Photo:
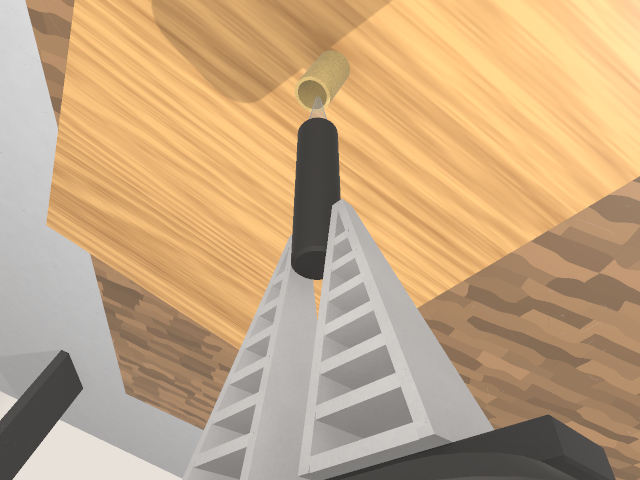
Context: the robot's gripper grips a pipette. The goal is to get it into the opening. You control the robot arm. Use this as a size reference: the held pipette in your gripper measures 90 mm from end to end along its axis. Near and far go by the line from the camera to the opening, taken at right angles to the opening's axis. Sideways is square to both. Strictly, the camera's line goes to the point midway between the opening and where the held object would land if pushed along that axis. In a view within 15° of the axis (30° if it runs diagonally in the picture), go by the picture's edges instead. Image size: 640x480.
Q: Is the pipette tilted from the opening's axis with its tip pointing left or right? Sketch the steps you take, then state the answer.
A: Tip at (318, 98)
50 mm back along its center line: (317, 175)
If it were straight, that would be at (268, 164)
The difference has a component of 45.3 px right
At about 2.9 px/mm, that's 45.3 / 2.9 = 15.6 mm
Its tail end leans asin(15.6 / 50) = 18° that way, so its tip points left
=> Left

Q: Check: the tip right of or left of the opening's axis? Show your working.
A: Tip at (318, 98), opening at (312, 94)
Gap along the axis ≈ 1.4 mm
Pushed straight in, it lands at (319, 97)
Its miss has a component of 6.7 px right
Scale that way ≈ 2.41 px/mm
Offset = 6.7 / 2.41 = 2.8 mm
=> Right
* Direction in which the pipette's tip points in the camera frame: [0.00, -0.74, 0.67]
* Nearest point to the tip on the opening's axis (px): (311, 96)
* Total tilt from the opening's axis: 20°
